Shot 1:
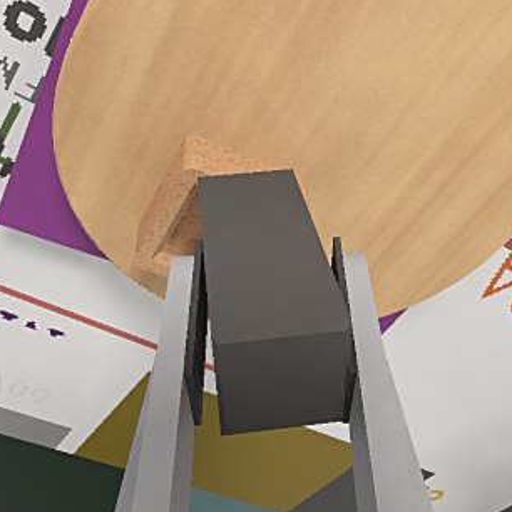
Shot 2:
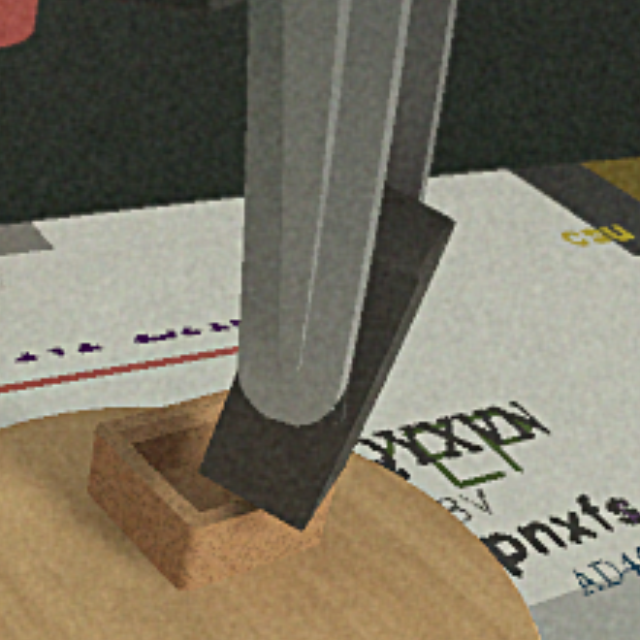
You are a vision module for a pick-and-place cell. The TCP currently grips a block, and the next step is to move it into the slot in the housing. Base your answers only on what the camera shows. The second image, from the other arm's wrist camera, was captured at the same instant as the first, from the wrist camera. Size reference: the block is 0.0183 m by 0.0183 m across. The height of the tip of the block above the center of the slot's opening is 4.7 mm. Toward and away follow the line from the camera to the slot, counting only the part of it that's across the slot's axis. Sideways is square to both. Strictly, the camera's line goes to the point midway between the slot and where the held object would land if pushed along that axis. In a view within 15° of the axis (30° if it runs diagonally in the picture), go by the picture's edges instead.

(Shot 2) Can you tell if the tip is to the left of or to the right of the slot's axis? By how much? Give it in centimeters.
0.94 cm right

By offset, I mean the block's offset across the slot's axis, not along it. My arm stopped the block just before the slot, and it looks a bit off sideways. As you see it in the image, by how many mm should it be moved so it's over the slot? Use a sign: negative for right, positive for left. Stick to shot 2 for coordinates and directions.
+9.4 mm

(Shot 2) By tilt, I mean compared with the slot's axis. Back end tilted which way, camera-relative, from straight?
Toward the camera.

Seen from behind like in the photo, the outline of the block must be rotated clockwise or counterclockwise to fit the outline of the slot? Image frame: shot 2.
clockwise

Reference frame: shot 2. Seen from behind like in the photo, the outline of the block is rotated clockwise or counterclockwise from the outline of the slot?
counterclockwise

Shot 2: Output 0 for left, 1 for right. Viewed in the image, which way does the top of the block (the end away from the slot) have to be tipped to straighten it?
0

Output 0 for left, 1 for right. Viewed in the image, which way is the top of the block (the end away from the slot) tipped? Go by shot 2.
1

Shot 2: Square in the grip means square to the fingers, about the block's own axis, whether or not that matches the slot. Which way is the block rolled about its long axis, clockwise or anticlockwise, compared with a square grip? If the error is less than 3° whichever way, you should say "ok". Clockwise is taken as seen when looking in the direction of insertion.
ok

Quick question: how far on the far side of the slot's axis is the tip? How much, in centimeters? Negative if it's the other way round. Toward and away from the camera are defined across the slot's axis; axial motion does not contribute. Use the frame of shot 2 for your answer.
-0.89

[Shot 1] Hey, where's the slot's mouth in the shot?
[221, 241]

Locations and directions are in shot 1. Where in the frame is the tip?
[247, 212]

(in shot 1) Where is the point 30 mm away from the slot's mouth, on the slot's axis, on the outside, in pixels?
[222, 350]

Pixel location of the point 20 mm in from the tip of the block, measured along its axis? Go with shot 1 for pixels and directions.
[259, 267]

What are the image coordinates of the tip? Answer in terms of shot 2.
[271, 472]

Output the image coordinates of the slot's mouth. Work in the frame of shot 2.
[215, 453]

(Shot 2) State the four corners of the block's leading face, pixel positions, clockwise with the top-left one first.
[247, 419], [337, 469], [297, 530], [202, 475]

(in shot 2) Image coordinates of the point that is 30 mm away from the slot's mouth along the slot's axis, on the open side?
[245, 291]

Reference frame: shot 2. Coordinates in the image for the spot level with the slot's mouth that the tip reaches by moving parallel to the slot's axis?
[266, 497]

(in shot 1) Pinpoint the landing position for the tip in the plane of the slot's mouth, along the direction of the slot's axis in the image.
[246, 198]

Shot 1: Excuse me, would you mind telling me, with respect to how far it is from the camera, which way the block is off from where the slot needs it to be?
Too near the camera

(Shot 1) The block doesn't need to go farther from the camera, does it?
Yes, it does.
